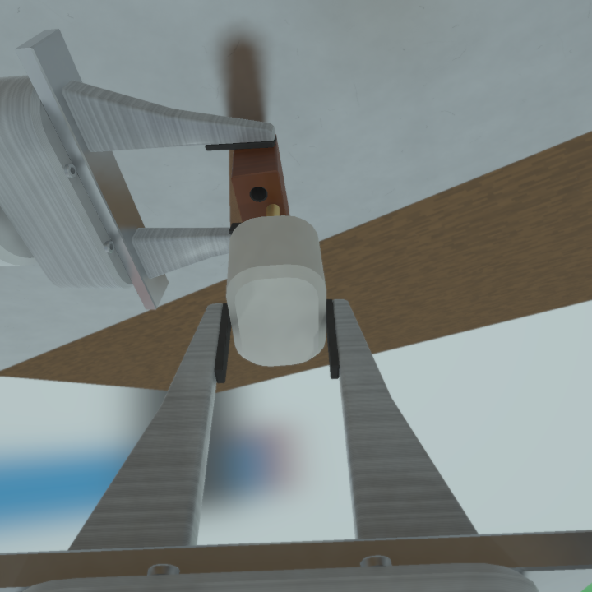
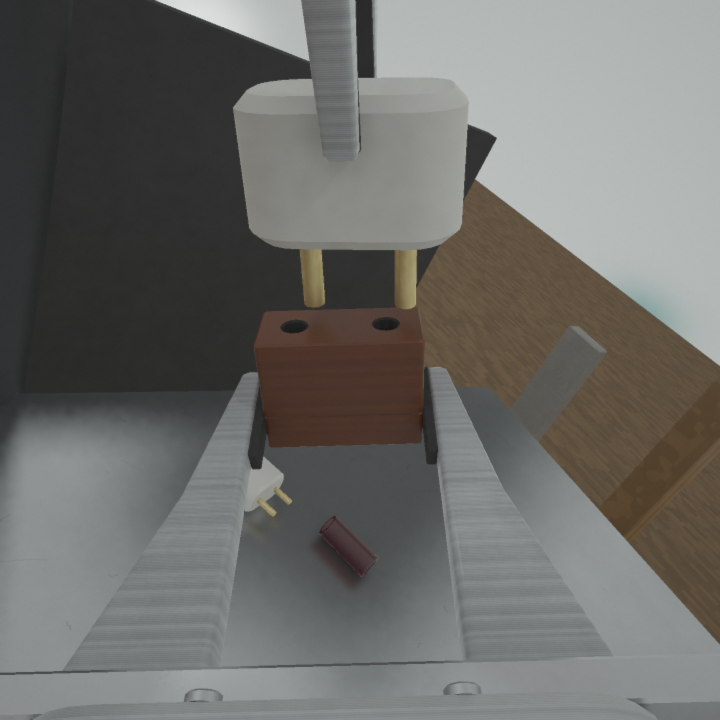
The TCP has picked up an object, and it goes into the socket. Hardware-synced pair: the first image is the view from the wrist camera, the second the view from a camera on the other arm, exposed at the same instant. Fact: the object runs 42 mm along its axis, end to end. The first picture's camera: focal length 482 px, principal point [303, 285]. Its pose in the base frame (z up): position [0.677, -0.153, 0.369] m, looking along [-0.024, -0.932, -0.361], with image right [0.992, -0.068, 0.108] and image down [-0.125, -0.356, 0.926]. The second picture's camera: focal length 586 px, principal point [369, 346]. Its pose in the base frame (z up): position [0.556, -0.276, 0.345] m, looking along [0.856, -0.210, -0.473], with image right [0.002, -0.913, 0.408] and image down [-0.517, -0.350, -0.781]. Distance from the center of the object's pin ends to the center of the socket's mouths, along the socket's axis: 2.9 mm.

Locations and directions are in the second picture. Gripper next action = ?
Turn the object 6° counterclockwise, as seen from its back end. Shift the object 4 mm left and 3 mm towards the camera. Then guide it straight in.
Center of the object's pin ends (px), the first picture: [274, 232]
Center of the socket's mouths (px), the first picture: [263, 218]
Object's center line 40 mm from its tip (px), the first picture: [278, 319]
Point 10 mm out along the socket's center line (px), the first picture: [264, 236]
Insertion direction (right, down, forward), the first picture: [-0.07, -0.68, 0.73]
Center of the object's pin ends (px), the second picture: [359, 305]
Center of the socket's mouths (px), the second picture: [340, 325]
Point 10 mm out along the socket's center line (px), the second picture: [337, 281]
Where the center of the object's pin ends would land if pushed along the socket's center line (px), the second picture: [360, 317]
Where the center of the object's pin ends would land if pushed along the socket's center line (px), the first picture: [274, 227]
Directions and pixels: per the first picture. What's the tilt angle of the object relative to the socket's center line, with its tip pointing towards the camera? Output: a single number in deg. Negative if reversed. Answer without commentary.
0
